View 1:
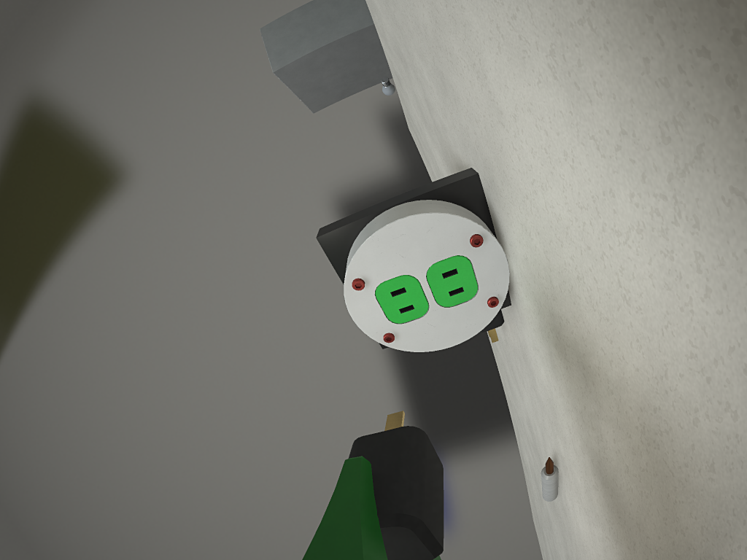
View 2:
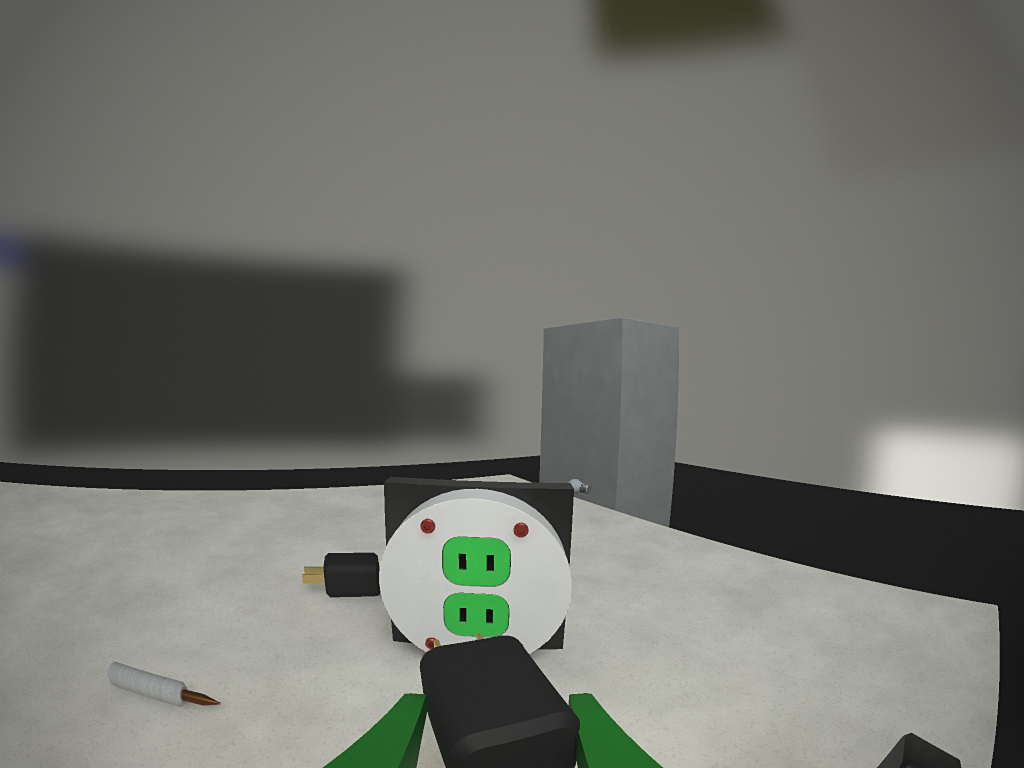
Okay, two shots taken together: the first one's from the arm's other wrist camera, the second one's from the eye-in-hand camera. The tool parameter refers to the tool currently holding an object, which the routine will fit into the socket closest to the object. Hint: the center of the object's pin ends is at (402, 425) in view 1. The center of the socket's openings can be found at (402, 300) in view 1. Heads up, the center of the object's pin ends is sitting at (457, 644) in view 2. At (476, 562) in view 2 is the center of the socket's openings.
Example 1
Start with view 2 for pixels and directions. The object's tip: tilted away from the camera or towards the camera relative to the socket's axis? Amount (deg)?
away, 4°
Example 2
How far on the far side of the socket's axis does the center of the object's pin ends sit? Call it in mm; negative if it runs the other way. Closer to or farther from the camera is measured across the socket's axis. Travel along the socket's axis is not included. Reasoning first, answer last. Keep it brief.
View 2: tip at (457, 644), socket at (476, 562)
View 1: tip at (402, 425), socket at (402, 300)
Let g be the gap along the axis, d the offset away from view 2's camera, and s the offset to the right in view 2
s ≈ -1.1 mm
In view 2 it looks 26.2 mm out along the axis: 0.41 g + 0.91 d + 0.01 s = 26.2
In view 1 it looks 47.1 mm out along the axis: 0.61 g - 0.08 d - 0.79 s = 47.1
Solving: g = 75.1 mm, d = -5.0 mm
Answer: -5.0
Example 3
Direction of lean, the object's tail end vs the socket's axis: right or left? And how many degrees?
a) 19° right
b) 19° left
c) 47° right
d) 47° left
a
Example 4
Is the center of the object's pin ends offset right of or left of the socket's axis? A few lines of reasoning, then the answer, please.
Tip at (457, 644), socket at (476, 562)
Gap along the axis ≈ 75.7 mm
Pushed straight in, it lands at (475, 552)
Its miss has a component of 2.3 px left
Scale that way ≈ 2.19 px/mm
Offset = 2.3 / 2.19 = 1.1 mm
Answer: left
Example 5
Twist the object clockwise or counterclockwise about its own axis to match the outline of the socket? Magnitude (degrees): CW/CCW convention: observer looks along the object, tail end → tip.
clockwise, 2°
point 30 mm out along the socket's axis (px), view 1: (407, 339)
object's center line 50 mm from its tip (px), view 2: (517, 761)
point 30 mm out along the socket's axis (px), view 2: (470, 591)
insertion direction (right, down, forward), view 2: [0.00, 0.00, 1.00]
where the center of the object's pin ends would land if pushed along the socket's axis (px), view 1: (393, 304)
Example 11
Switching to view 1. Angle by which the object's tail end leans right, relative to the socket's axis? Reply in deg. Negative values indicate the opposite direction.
-6
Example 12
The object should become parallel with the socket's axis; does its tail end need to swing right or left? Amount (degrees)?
right, 6°
